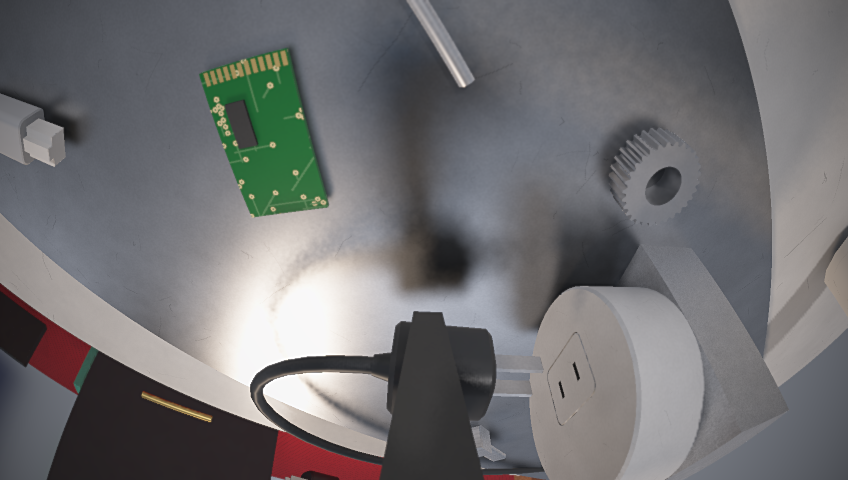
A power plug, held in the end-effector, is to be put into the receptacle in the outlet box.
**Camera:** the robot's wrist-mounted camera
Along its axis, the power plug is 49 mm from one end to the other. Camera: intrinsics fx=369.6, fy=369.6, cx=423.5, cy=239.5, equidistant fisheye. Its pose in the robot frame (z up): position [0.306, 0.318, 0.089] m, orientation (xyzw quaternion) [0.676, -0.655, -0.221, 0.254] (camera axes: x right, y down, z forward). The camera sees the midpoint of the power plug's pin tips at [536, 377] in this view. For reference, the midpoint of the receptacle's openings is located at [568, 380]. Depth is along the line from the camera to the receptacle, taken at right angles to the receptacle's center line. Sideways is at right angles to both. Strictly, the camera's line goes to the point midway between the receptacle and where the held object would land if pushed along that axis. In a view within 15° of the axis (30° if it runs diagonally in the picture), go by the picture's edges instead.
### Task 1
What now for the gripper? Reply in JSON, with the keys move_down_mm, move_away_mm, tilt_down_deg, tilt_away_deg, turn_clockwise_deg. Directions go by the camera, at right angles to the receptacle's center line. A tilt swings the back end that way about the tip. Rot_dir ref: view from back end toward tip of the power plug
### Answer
{"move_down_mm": 2.0, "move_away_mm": -2.3, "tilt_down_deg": 4, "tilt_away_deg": -4, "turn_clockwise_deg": 11}
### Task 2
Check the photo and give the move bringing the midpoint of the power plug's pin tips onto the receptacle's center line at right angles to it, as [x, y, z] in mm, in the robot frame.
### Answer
[1.0, -0.1, 2.8]
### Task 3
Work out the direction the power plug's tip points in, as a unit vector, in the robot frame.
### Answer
[-0.05, -0.99, 0.09]
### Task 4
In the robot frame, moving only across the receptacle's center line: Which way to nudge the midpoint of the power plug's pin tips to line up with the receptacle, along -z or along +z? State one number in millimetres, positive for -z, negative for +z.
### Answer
-2.8
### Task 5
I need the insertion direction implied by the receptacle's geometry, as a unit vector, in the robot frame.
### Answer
[-0.07, -1.00, 0.00]
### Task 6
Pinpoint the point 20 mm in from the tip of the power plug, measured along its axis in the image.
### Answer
[479, 374]
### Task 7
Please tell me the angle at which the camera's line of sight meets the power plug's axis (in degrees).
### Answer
70
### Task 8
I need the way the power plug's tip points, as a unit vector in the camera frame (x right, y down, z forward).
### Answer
[0.99, 0.11, 0.01]
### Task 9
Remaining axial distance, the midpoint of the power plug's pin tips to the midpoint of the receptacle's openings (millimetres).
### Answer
11.4 mm
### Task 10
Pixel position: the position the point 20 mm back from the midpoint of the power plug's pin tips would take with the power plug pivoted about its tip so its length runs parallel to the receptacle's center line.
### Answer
[480, 378]
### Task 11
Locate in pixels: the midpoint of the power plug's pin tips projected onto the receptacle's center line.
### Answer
[539, 382]
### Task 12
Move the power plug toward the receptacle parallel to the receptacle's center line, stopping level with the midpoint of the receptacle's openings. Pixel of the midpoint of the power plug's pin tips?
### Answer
[565, 375]
